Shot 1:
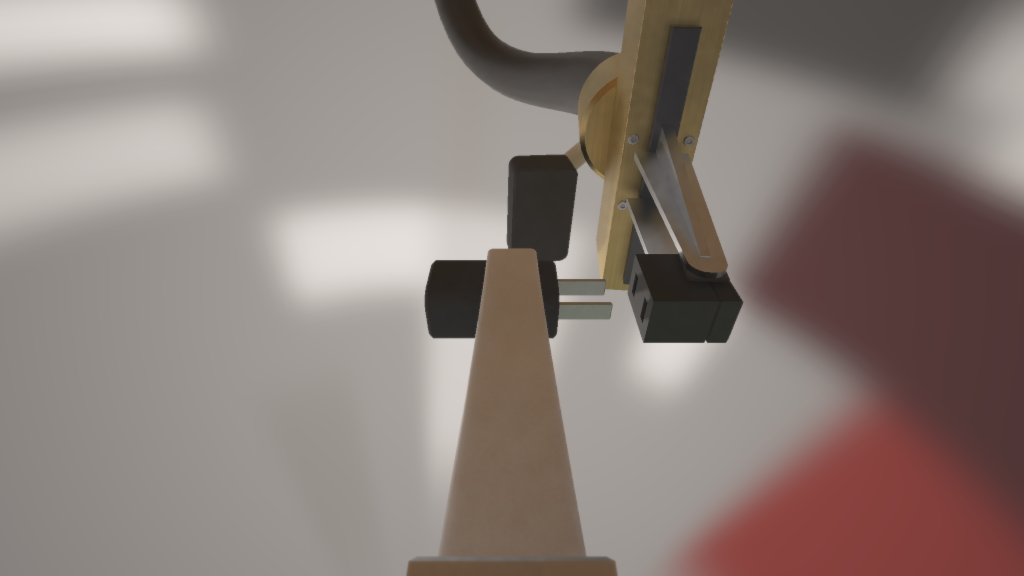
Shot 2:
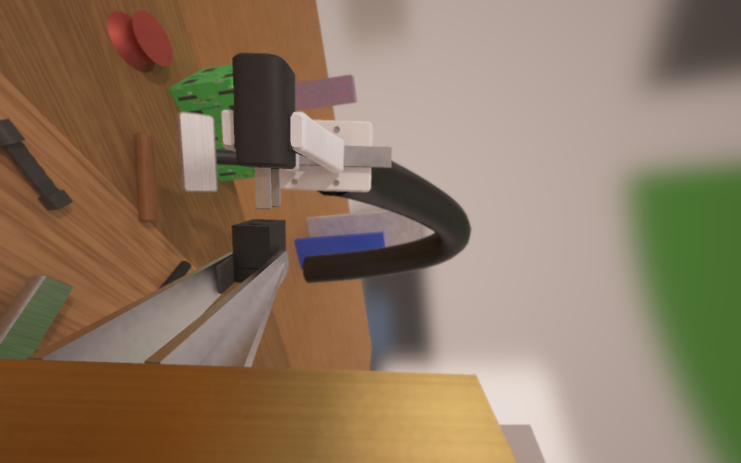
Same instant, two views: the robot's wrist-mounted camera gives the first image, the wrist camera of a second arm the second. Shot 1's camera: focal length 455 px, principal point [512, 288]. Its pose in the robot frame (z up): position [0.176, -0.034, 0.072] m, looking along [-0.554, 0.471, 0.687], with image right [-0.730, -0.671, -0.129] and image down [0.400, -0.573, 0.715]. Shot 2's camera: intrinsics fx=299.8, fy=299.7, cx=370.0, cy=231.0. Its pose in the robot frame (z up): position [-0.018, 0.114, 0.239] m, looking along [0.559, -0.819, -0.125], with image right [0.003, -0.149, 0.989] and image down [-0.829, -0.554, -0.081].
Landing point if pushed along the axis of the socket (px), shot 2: [269, 225]
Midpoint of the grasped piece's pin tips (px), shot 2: [268, 207]
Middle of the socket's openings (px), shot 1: [639, 297]
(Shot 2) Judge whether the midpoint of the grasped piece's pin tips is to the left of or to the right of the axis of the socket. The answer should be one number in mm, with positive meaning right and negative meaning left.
3.7
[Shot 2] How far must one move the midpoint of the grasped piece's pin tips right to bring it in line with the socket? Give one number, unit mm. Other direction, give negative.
-3.7
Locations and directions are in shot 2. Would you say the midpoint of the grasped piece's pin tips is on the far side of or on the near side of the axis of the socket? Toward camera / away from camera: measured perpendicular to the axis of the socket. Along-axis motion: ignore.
Near side
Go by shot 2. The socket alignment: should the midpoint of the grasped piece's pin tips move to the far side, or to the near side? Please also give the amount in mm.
Far side, 9.0 mm
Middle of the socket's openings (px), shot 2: [260, 222]
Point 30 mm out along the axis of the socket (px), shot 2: [259, 158]
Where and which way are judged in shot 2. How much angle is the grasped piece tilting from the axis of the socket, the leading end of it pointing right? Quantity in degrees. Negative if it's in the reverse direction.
0
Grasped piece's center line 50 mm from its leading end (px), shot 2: [266, 90]
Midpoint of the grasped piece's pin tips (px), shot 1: [608, 298]
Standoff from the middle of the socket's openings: 7.8 mm
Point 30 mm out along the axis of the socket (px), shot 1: [545, 297]
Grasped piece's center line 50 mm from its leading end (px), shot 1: [462, 298]
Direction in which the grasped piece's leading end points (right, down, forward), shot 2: [-0.03, 0.99, 0.16]
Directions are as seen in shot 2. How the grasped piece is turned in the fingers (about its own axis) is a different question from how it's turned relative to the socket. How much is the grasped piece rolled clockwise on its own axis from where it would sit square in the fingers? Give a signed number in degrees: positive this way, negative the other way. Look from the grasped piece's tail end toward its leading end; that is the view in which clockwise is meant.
0
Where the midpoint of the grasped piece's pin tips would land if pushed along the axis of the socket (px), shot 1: [631, 298]
